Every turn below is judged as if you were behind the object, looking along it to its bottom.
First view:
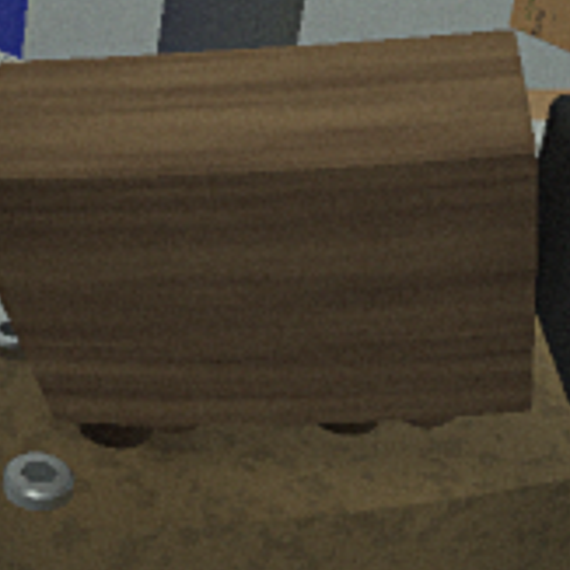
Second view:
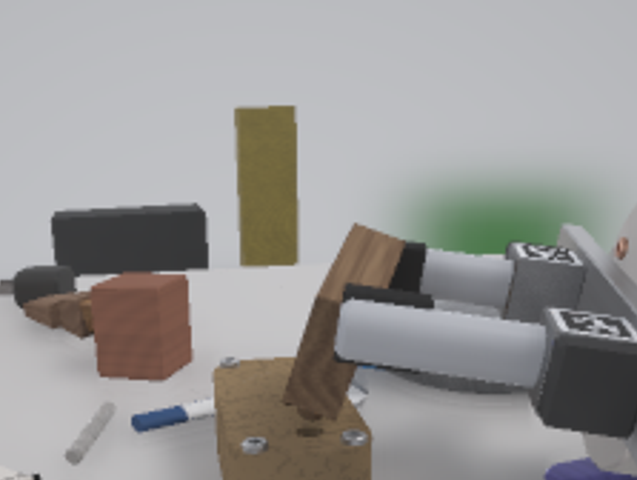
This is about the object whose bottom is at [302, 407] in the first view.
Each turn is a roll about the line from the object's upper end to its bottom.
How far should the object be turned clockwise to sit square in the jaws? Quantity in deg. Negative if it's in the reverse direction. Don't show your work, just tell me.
-5

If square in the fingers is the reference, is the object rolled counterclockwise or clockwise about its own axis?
clockwise
